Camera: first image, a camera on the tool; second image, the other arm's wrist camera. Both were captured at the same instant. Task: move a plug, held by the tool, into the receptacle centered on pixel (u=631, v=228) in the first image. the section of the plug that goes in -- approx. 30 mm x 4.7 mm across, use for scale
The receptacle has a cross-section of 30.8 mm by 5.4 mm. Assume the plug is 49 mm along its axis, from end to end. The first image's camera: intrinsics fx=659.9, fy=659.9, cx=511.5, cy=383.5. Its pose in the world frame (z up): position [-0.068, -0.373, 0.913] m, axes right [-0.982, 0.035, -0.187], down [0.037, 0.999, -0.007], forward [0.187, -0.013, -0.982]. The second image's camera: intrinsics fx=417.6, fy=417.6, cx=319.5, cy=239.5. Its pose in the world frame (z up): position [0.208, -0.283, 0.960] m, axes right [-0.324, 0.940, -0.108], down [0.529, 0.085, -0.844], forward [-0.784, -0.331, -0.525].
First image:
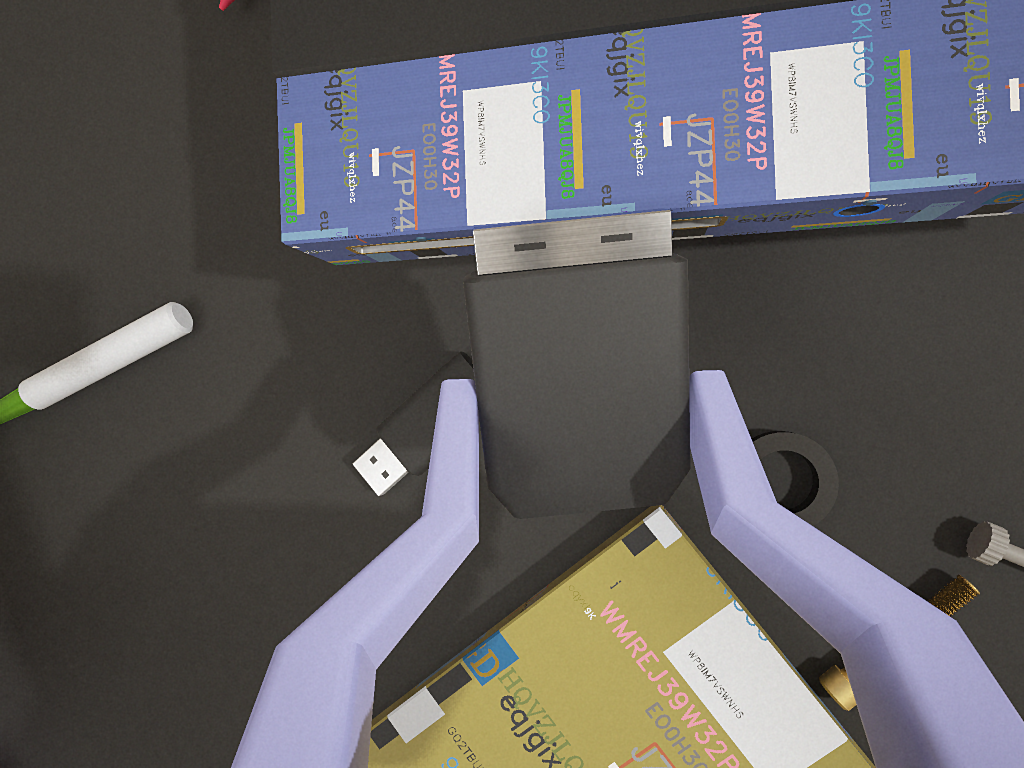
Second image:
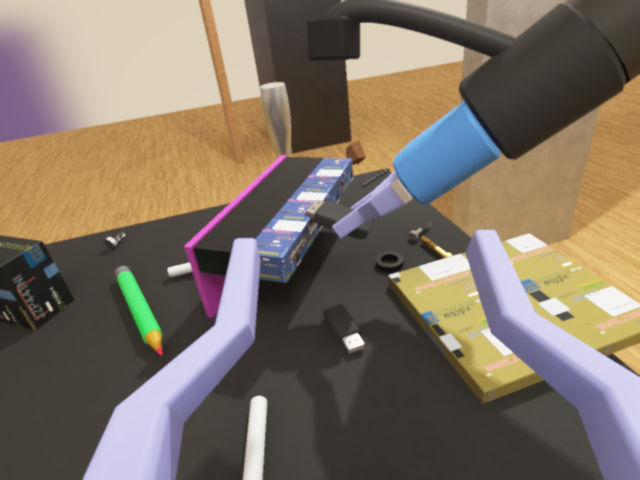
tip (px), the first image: (570, 218)
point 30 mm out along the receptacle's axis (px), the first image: (638, 393)
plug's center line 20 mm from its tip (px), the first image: (578, 344)
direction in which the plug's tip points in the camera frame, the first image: [-0.09, -0.94, -0.31]
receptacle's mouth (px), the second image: (314, 223)
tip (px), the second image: (311, 206)
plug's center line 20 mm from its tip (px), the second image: (334, 215)
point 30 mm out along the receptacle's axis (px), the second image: (349, 226)
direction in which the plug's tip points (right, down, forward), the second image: [-0.92, -0.36, 0.14]
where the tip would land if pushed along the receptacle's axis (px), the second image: (308, 206)
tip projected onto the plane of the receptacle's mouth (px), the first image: (569, 201)

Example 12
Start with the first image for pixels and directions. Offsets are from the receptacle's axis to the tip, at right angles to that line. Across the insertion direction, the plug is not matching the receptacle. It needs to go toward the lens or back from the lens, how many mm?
Back from the lens, 20.2 mm.

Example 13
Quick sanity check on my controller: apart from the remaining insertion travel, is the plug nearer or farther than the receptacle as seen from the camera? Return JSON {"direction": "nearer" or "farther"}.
{"direction": "nearer"}

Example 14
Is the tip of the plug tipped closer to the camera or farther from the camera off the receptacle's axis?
closer

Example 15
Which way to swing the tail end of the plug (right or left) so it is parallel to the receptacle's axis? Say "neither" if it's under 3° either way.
neither

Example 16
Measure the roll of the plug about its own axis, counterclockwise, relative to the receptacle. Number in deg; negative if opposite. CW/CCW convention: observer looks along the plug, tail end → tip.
-11
